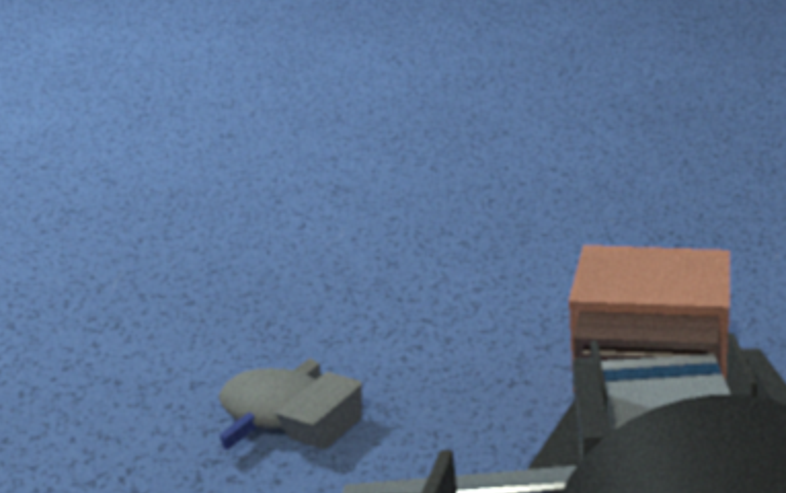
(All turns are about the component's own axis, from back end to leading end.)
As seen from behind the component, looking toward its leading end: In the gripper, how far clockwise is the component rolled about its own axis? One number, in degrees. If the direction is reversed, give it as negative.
0
